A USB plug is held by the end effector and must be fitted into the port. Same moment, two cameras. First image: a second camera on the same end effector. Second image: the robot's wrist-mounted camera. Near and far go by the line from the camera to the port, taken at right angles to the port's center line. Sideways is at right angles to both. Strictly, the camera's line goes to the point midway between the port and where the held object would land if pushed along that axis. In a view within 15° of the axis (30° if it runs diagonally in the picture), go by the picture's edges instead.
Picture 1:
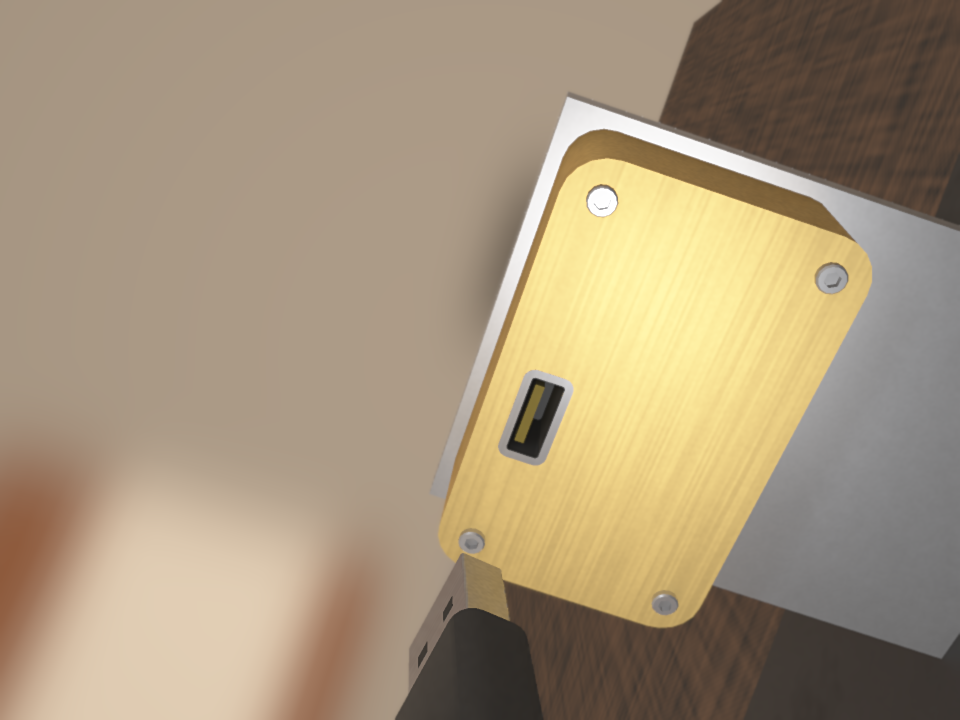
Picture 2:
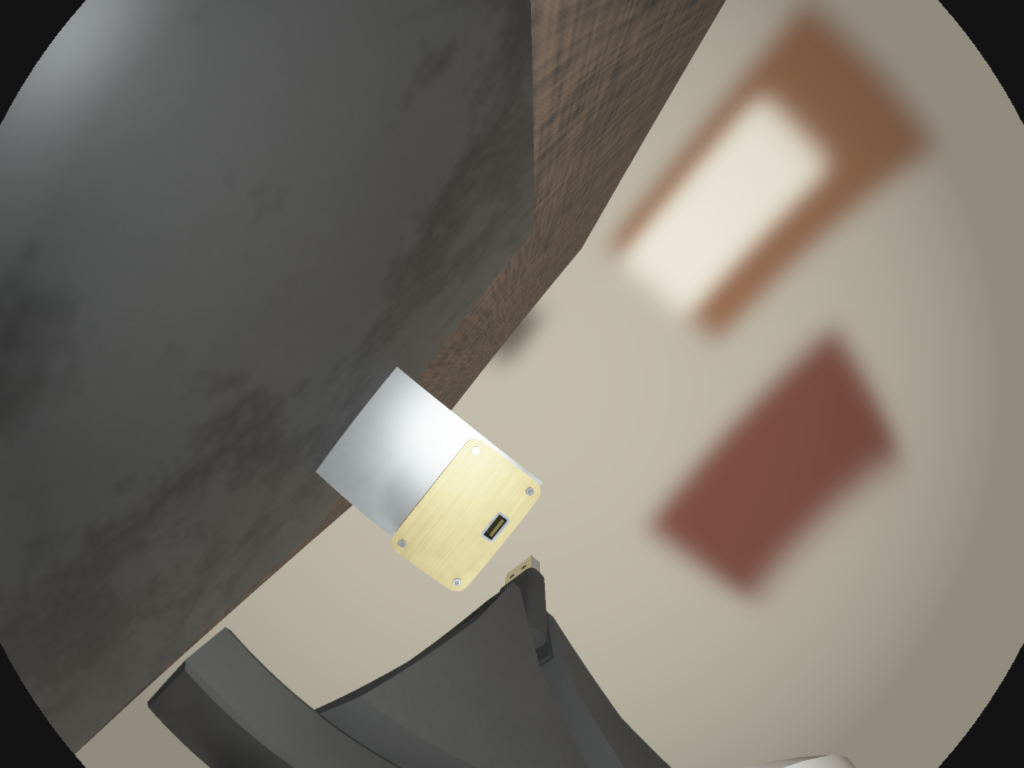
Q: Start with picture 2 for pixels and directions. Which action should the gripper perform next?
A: Swing the USB plug's rear end 13° right, pivoting on its leading end. Twist it 9° counterclockwise, as seen from its rear end. Shift the USB plug 3.1 mm left and 5.6 mm towards the camera. Then slide it straight in.
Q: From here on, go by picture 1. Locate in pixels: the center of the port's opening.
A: [535, 418]
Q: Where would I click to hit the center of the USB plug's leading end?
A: [454, 609]
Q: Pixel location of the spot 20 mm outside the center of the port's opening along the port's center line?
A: [528, 494]
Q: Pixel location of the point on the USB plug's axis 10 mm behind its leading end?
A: [458, 667]
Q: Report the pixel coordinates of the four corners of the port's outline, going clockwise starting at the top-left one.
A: [532, 376], [566, 387], [537, 459], [505, 448]
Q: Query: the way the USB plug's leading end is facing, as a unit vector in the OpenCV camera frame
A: [-0.06, -0.27, 0.96]
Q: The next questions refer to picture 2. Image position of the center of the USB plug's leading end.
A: [522, 568]
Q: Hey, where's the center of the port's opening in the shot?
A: [495, 527]
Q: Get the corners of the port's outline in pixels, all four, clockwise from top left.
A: [499, 514], [507, 520], [491, 540], [482, 534]
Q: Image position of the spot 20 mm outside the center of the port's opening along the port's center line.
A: [500, 539]
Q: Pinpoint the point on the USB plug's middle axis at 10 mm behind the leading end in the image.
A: [522, 582]
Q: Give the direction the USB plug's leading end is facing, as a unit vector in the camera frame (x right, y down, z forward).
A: [0.06, 0.05, 1.00]
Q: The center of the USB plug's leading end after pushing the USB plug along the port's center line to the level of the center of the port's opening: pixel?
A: [506, 535]
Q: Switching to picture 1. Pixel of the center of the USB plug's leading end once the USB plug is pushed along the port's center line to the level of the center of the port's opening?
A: [492, 404]
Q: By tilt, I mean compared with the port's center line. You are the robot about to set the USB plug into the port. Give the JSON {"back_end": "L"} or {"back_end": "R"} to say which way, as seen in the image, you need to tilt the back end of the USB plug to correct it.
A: {"back_end": "L"}
